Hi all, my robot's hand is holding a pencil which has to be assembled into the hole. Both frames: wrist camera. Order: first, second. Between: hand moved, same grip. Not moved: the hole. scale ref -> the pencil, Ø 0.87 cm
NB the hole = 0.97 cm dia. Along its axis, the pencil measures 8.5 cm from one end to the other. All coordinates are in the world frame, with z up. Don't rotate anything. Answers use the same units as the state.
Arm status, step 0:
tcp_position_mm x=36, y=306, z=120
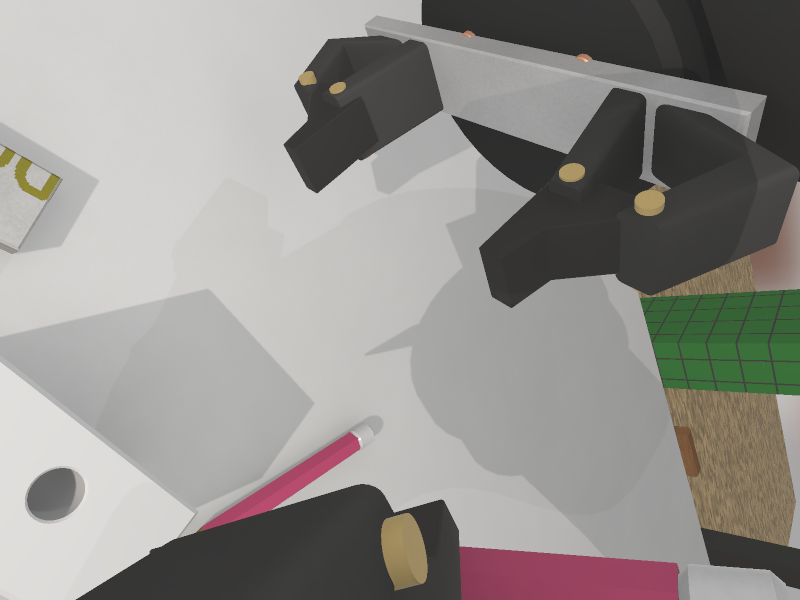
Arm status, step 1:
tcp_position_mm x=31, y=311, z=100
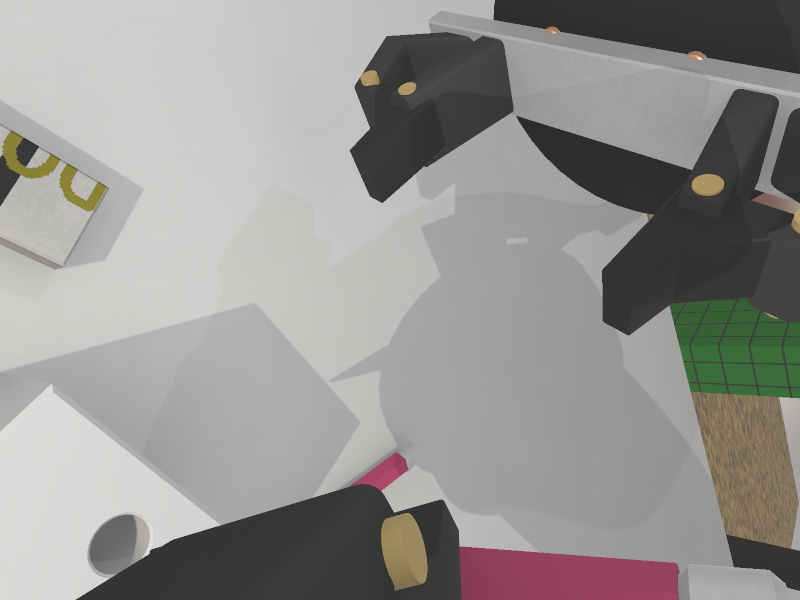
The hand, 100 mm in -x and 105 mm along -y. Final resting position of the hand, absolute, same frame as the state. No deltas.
x=-69, y=206, z=100
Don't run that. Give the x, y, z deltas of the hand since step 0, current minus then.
x=-5, y=5, z=-20
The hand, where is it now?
x=31, y=311, z=100
